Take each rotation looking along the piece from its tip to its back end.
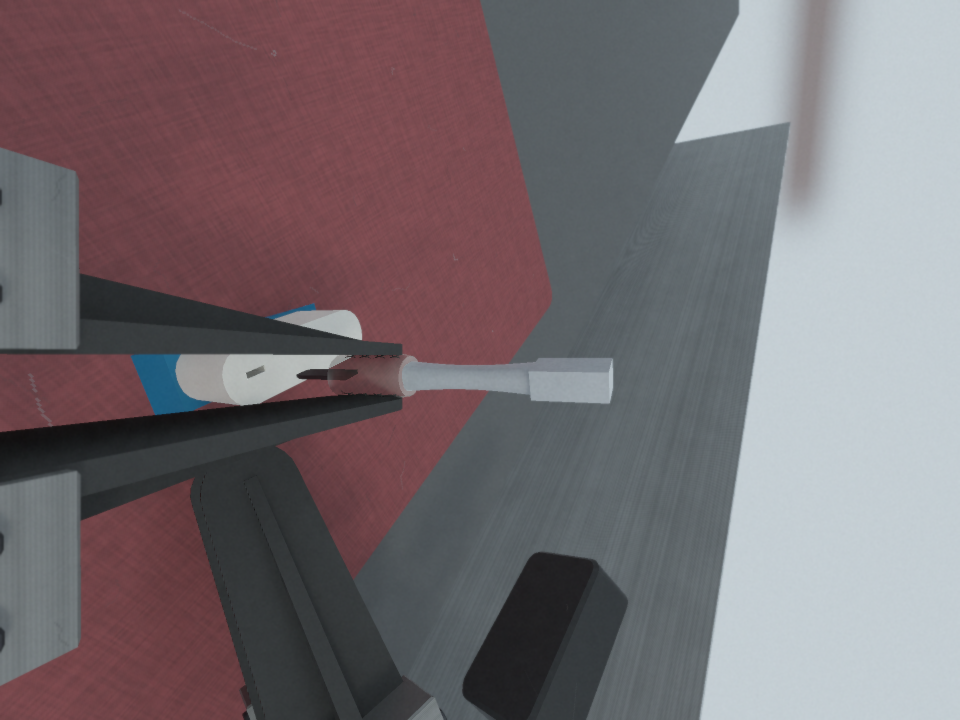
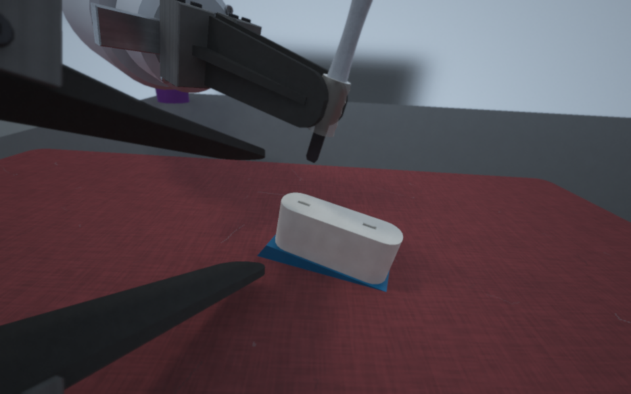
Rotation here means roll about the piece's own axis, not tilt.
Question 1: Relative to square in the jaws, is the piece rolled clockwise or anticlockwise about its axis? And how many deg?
18° clockwise
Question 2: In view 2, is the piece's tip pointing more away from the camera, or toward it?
Away
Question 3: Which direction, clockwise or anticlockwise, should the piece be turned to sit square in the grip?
Anticlockwise
